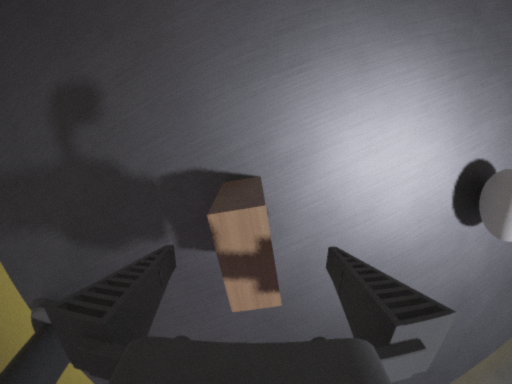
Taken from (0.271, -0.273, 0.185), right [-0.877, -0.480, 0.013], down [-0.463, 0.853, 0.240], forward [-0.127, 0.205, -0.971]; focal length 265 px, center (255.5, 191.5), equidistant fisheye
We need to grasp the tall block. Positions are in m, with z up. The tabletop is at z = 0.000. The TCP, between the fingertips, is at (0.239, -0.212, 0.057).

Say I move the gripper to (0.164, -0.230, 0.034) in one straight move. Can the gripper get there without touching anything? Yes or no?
No

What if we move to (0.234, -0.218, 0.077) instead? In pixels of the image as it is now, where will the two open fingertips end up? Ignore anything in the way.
(176, 270) and (350, 270)

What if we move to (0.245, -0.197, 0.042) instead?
(164, 258) and (299, 261)

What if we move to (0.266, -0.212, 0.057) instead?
(132, 232) and (285, 236)

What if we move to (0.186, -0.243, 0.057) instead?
(284, 253) and (416, 247)
